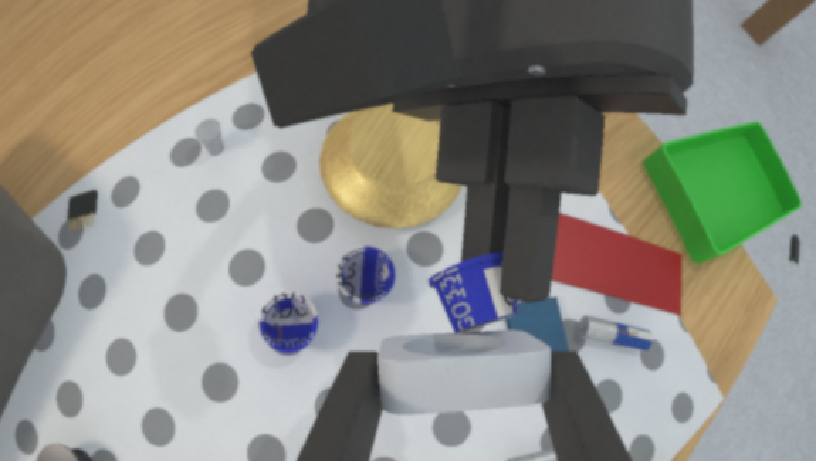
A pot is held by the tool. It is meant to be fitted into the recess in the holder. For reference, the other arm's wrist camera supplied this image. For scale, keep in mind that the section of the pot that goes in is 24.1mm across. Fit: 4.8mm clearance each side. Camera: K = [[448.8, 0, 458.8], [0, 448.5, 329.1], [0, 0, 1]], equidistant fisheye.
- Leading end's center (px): (487, 323)
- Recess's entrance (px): (453, 343)
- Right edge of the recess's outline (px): (505, 342)
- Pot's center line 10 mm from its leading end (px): (478, 296)
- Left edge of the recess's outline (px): (402, 345)
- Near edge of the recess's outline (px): (452, 355)
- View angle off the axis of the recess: 79 deg
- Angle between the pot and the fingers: 29 deg
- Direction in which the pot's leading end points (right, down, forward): [0.30, 0.95, -0.06]
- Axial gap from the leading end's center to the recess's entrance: 4.5 mm
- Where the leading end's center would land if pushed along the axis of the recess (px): (487, 335)
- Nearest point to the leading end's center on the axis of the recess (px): (453, 330)

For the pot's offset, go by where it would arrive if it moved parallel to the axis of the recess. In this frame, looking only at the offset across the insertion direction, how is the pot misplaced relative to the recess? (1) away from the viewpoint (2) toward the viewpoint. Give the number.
1

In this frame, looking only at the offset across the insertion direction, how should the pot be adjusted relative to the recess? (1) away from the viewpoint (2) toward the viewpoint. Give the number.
2

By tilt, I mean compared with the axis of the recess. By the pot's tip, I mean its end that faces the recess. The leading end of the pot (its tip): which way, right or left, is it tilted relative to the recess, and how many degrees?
Right, 16°

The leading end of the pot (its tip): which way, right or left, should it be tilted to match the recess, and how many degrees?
Left, 16°

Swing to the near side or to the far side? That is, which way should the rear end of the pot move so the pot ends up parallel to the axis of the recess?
Near side

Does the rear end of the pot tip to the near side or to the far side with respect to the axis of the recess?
Far side
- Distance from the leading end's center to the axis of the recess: 17.4 mm
